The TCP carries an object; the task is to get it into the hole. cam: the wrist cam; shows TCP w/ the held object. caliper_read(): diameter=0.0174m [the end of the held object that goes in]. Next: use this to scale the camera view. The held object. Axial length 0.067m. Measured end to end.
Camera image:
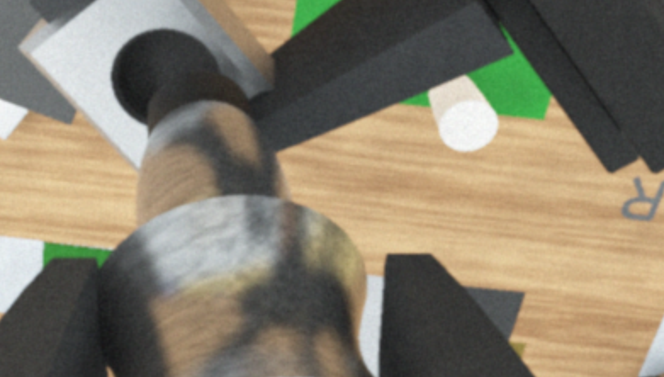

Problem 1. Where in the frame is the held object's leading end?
(198, 113)

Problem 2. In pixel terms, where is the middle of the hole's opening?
(165, 80)

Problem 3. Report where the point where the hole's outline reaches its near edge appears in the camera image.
(176, 35)

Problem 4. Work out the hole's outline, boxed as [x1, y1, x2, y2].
[116, 33, 215, 125]

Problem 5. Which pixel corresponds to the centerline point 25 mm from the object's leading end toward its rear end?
(214, 210)

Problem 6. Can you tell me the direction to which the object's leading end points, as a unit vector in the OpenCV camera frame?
[-0.13, -0.48, 0.87]

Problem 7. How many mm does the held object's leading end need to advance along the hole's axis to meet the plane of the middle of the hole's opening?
7.5 mm

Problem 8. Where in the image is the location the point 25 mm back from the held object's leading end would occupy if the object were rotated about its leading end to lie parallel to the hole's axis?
(183, 192)

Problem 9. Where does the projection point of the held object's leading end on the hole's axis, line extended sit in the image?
(160, 98)

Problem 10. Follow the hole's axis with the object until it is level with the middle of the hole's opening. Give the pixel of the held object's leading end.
(202, 94)

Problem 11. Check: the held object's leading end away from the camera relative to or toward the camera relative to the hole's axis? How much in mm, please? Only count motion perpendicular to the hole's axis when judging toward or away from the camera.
Away, 1.0 mm

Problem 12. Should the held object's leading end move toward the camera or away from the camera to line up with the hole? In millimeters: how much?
Toward, 1.0 mm

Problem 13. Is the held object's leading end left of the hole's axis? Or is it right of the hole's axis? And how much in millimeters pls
Right, 6.7 mm

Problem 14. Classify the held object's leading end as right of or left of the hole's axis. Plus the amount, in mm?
Right, 6.7 mm

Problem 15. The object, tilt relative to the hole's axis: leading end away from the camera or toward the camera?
Toward

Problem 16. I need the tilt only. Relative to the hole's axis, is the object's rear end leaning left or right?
Right

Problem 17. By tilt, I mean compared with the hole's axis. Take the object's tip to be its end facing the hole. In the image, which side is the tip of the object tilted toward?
Left

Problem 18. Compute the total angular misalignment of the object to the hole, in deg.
12°
